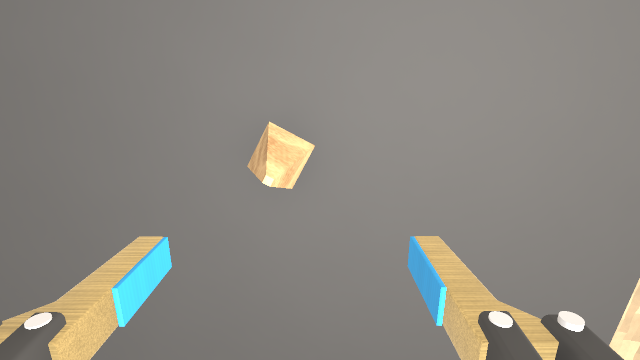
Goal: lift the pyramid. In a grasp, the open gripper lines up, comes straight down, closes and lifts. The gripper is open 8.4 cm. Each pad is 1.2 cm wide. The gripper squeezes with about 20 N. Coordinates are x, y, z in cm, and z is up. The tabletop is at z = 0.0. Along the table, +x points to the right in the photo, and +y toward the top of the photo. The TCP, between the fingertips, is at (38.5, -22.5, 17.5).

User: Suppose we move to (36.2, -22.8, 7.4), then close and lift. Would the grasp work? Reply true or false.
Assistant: true
